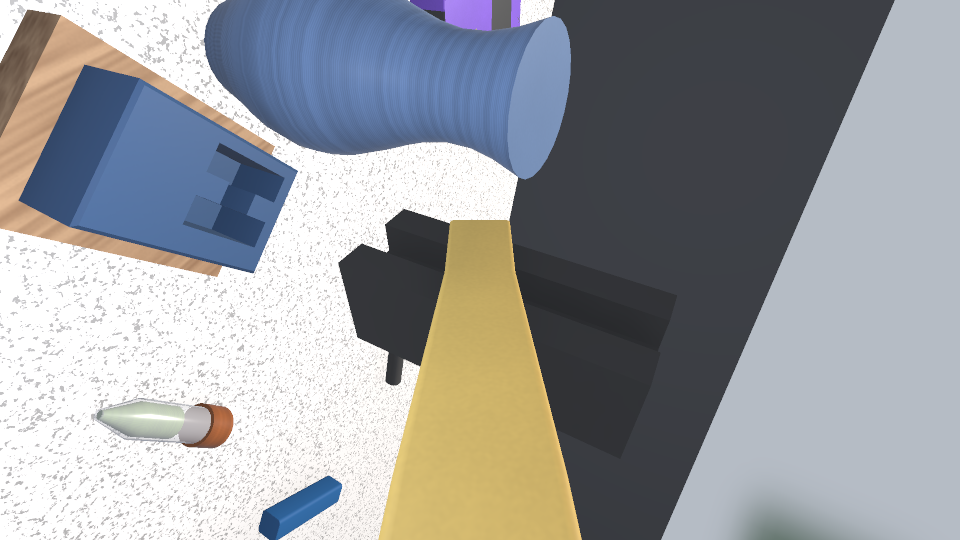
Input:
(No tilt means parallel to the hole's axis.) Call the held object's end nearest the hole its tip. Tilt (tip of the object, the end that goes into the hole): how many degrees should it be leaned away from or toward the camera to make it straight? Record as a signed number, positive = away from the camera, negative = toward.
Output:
2°
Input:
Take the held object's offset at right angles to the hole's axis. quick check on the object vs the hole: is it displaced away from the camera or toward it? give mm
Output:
toward the camera, 4.0 mm
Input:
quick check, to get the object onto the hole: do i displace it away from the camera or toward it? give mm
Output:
away from the camera, 4.0 mm
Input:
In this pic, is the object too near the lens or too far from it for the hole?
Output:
Too near
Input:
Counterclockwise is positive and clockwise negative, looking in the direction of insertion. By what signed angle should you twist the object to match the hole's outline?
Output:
+41°
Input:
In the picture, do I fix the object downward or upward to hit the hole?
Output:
Fix it upward in the picture.
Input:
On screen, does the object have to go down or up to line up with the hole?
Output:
Up
